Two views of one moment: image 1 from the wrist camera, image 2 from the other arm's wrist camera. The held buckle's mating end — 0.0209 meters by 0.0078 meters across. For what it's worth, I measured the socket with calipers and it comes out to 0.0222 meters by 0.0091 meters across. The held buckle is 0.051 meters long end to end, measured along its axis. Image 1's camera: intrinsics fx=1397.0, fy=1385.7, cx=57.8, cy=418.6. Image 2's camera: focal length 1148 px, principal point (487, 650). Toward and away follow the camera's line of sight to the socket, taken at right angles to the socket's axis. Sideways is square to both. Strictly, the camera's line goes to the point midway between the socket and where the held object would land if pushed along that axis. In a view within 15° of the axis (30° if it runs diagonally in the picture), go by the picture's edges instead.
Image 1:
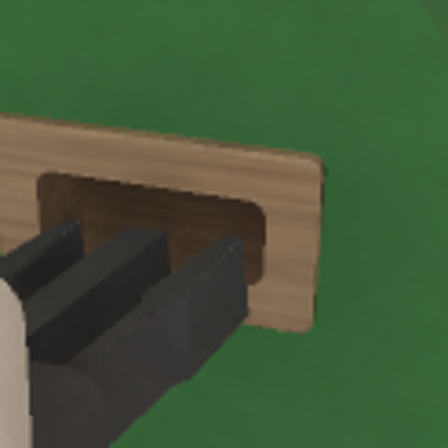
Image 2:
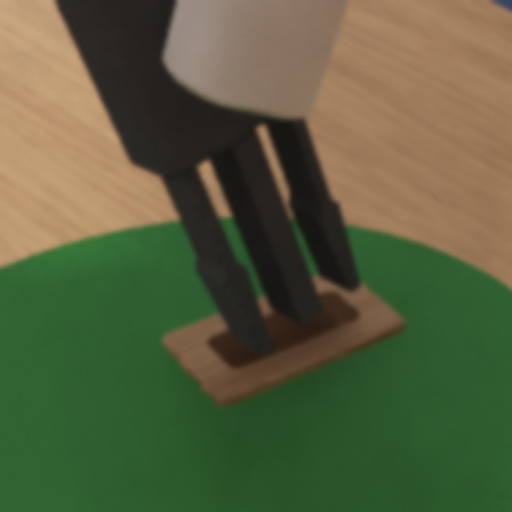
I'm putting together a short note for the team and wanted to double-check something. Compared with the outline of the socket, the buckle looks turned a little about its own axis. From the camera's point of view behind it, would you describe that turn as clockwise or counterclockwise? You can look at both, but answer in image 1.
Counterclockwise
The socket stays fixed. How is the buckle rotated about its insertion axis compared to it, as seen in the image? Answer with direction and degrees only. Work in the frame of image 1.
counterclockwise 8.4 degrees
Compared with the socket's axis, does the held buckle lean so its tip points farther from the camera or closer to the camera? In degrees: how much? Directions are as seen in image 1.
1.5° farther
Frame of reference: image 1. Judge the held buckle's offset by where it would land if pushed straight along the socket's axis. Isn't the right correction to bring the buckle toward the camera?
Yes
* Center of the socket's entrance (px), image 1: (148, 228)
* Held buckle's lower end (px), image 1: (153, 267)
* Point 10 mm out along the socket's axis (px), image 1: (110, 286)
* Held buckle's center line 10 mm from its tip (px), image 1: (96, 311)
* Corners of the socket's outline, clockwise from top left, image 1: (34, 169), (266, 203), (263, 288), (41, 251)
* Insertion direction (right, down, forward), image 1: [0.38, -0.60, 0.70]
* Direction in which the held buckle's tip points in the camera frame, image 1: [0.53, -0.46, 0.71]
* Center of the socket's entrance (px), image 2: (284, 328)
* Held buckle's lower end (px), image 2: (298, 312)
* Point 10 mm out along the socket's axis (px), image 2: (275, 268)
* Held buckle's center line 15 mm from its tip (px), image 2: (261, 219)
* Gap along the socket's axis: 3 mm
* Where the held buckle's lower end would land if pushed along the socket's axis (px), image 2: (300, 330)
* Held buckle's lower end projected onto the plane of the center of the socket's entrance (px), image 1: (164, 248)
